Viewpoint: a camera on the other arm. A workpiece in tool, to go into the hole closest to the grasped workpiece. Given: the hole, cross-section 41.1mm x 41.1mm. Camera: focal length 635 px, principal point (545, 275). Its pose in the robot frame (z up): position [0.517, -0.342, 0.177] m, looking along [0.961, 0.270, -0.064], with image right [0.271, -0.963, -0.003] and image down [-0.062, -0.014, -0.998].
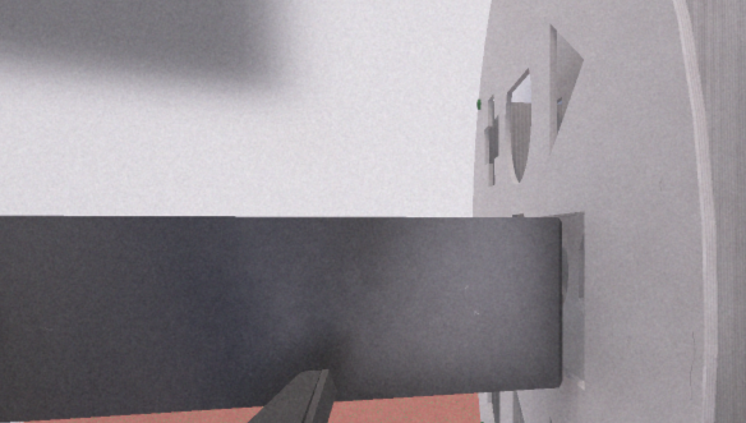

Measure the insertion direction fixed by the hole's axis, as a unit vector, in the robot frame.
[0.50, -0.87, 0.00]

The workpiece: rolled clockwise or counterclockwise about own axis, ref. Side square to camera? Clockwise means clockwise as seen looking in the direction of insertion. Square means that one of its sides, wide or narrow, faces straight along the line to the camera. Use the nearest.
Clockwise

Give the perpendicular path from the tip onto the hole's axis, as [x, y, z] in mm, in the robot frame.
[0.0, 0.0, 0.4]

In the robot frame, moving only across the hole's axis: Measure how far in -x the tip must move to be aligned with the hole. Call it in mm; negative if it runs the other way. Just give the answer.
0

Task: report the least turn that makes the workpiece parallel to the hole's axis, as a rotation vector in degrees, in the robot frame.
[0, 0, 0]

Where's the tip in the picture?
(543, 295)

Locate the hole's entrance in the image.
(560, 293)

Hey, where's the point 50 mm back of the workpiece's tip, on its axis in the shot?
(346, 300)

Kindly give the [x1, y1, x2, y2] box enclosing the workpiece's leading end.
[527, 222, 562, 381]

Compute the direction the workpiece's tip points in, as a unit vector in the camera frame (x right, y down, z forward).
[0.97, -0.02, 0.24]

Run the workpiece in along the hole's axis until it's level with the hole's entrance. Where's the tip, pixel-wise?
(560, 295)
